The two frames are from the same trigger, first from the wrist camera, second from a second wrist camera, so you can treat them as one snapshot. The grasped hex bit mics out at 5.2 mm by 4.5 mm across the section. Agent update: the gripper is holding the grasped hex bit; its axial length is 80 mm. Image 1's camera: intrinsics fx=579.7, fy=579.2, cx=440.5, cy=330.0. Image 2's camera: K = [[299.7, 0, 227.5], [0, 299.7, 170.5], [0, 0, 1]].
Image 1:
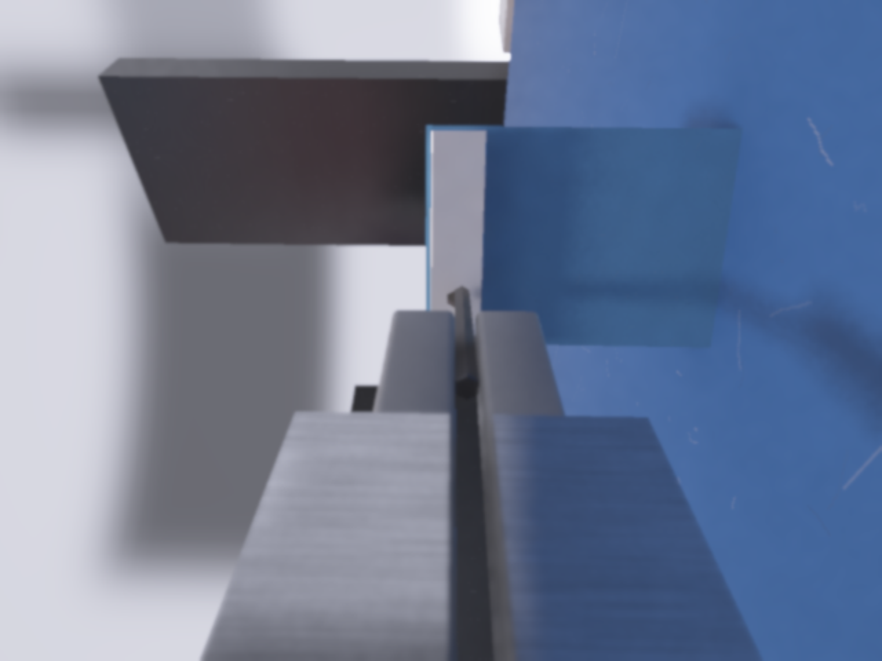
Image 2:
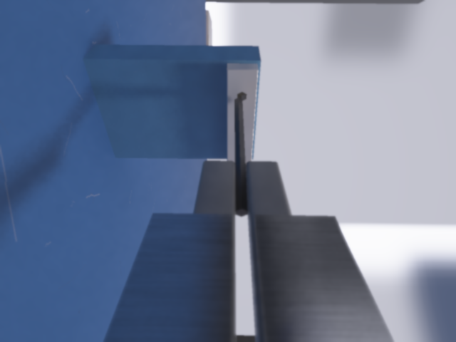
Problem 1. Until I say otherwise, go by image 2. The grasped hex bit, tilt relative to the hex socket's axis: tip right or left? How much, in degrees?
0°
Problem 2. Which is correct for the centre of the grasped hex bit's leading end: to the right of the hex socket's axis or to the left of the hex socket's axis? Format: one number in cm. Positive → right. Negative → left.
-0.21
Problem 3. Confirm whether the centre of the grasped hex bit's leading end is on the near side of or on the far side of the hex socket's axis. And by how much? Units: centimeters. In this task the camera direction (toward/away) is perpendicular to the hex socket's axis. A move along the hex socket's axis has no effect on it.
0.20 cm to the far side
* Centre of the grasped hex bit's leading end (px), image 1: (461, 293)
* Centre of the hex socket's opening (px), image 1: (455, 299)
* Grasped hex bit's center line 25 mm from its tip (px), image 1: (462, 313)
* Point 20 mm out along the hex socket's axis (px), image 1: (455, 314)
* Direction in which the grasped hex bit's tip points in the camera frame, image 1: [0.02, -0.28, 0.96]
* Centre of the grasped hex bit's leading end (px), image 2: (238, 101)
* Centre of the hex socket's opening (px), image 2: (241, 96)
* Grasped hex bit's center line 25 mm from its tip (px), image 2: (239, 126)
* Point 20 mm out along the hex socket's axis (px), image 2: (242, 115)
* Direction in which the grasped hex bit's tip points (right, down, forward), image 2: [0.01, -0.68, 0.73]
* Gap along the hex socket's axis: 0.14 cm
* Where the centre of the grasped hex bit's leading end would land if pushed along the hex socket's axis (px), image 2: (238, 99)
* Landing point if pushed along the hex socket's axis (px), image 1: (461, 292)
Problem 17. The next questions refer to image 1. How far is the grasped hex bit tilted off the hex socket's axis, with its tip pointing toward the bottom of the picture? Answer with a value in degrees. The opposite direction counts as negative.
0
